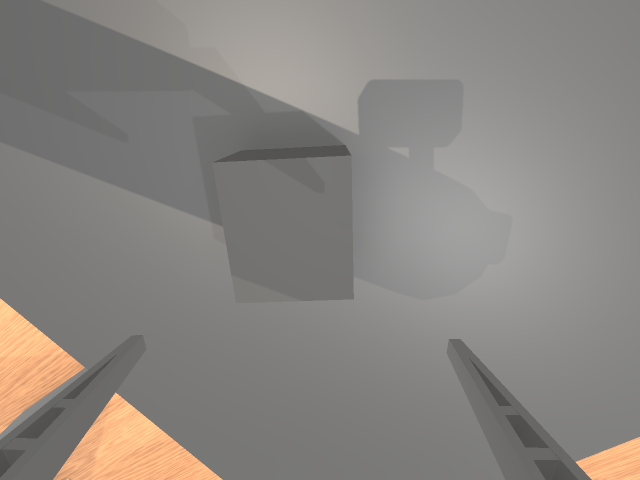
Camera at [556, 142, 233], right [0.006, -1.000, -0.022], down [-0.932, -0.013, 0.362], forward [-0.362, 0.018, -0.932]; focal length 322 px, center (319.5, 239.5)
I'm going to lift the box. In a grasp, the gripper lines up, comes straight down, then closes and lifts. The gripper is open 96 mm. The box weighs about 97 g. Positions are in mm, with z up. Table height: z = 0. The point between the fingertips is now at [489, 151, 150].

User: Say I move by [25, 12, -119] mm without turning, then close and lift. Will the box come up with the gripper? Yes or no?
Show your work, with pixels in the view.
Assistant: Open fingertips: [218, 186] and [369, 187]
Their height above the table: 31 mm
Way in: clear.
The fingers overlap it by 31 mm from their tips.
Width at the pads: 72 mm
Once gripped, the pads press on it head-on.
Weight: about 97 g
Center of mass: [293, 219], 21 mm horizontally from the middle of where it's gripped
The pads can hold that.
Answer: Yes
